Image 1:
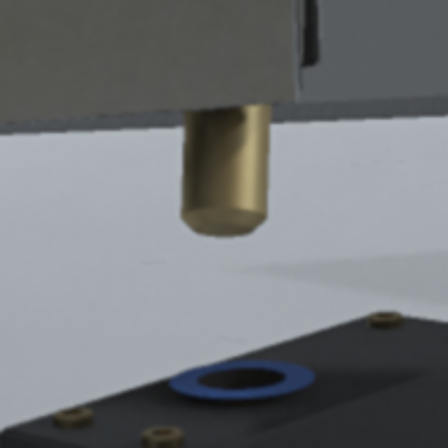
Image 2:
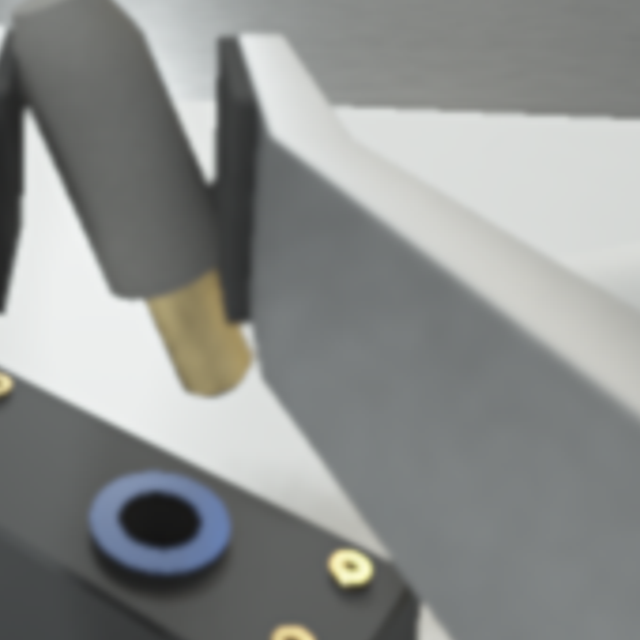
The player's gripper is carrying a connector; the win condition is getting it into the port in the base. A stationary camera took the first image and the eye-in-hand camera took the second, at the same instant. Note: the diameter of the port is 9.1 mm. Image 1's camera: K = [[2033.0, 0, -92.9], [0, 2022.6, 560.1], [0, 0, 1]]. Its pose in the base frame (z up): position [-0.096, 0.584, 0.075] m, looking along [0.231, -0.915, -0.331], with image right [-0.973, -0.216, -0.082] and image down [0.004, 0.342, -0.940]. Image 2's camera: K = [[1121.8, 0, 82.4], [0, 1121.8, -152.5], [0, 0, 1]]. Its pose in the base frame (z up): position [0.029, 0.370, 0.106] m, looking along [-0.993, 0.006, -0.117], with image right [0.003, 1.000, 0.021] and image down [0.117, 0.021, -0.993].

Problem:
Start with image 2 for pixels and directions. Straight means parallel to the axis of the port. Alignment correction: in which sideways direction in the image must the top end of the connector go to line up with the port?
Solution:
Right
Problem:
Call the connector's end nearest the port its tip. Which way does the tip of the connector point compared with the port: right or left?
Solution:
Right
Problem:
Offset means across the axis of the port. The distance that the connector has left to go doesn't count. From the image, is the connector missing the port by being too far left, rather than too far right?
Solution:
No
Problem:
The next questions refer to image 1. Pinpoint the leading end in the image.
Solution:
(223, 230)
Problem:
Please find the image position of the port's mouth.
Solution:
(241, 379)
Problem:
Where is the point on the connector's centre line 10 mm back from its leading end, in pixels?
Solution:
(226, 130)
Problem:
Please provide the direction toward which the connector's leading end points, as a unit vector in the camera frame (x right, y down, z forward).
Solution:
[-0.04, 1.00, -0.07]
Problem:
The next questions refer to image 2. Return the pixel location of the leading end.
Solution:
(221, 380)
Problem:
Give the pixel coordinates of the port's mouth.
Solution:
(159, 519)
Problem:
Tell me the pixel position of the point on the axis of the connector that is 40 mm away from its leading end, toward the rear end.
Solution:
(69, 32)
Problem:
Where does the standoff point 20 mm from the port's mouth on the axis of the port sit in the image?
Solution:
(165, 342)
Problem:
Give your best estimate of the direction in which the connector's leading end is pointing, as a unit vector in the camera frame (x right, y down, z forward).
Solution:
[0.39, 0.92, 0.08]
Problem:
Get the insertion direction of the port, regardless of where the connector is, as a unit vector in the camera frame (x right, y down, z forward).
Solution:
[-0.02, 0.99, 0.12]
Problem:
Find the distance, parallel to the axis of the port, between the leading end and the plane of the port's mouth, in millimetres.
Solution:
16.5 mm
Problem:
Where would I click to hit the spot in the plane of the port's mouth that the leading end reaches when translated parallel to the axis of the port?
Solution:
(215, 526)
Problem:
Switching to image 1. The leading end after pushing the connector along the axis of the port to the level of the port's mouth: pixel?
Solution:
(228, 394)
